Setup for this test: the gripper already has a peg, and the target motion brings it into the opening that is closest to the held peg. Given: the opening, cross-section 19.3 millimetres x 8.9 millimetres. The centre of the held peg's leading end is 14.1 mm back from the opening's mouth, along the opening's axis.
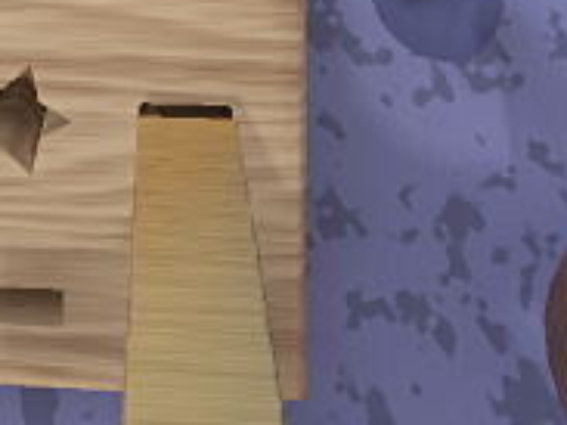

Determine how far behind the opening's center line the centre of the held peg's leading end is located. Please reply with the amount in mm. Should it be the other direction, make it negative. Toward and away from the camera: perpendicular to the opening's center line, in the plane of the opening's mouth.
-6
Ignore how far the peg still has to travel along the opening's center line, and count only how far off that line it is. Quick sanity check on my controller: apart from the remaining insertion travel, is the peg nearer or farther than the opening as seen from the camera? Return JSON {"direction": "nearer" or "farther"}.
{"direction": "nearer"}
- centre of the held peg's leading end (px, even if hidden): [187, 138]
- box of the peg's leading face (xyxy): [140, 117, 234, 158]
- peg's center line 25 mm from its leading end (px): [192, 234]
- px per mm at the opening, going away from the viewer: 4.8
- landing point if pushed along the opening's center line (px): [184, 96]
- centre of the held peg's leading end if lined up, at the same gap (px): [188, 169]
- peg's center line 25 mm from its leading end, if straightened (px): [193, 233]
